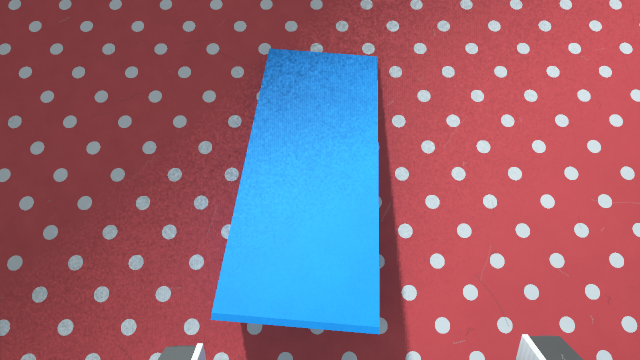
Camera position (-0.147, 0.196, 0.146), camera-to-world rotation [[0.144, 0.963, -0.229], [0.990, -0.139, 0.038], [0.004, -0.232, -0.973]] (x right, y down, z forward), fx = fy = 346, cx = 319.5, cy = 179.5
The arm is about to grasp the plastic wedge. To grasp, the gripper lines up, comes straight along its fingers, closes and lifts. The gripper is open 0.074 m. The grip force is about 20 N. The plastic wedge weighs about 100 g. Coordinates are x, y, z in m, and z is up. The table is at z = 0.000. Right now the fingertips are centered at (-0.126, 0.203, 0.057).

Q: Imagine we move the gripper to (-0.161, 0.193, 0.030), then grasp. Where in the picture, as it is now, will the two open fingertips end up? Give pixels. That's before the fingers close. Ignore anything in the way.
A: (193, 225) and (414, 219)

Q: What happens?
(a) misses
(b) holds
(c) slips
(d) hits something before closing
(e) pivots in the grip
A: c
